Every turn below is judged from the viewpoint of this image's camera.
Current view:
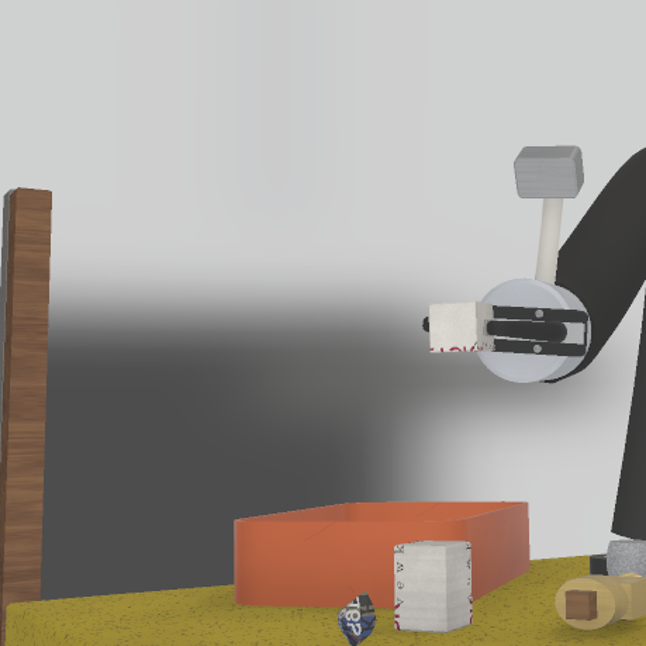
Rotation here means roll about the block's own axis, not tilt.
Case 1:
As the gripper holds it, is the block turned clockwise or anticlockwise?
anticlockwise

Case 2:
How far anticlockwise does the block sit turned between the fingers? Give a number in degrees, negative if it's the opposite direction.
6
